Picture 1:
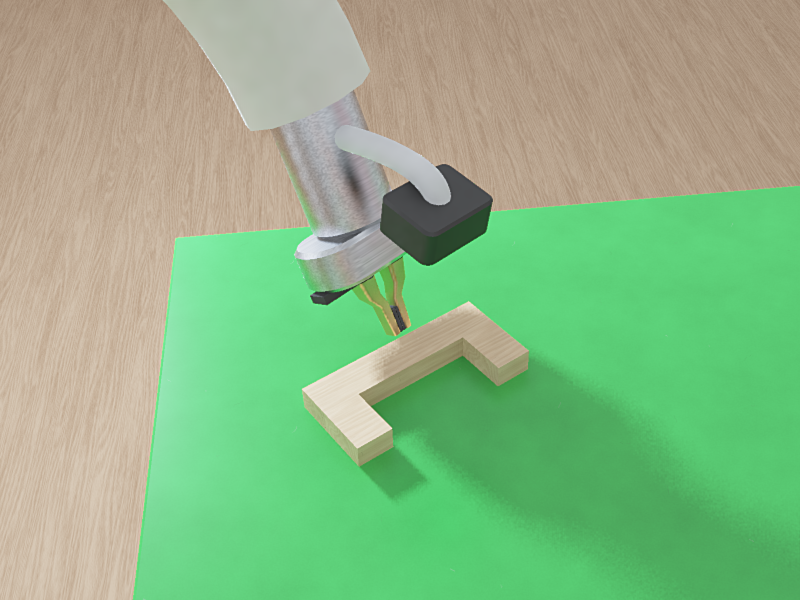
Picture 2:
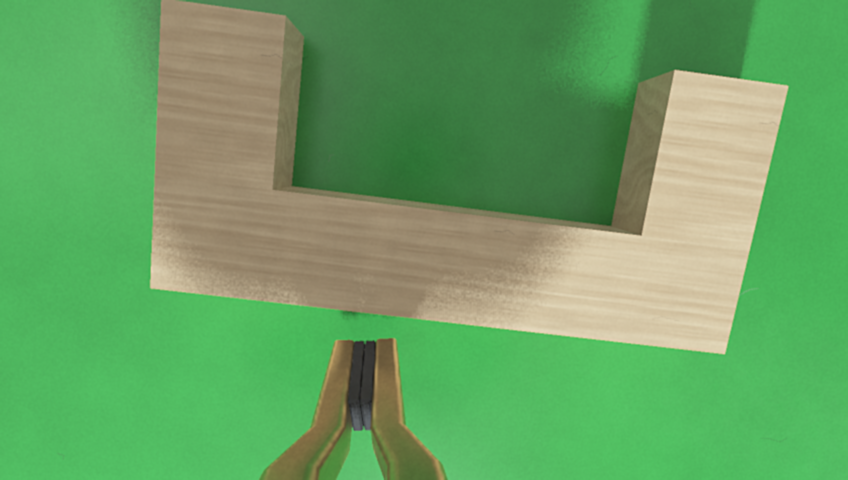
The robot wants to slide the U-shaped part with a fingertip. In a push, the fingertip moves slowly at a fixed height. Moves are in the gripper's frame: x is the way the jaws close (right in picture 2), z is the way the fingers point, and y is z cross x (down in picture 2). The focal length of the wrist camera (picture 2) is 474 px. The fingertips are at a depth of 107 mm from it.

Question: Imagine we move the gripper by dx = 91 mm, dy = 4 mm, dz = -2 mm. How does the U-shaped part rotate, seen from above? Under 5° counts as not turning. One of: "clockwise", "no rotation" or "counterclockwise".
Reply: no rotation

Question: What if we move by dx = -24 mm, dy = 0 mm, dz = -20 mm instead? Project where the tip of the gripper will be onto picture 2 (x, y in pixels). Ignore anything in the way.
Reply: (234, 438)

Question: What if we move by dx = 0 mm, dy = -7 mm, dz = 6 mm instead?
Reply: (366, 312)

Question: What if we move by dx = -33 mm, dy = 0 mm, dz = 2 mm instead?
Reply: (222, 354)

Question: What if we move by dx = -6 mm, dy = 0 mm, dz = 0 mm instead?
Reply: (342, 355)
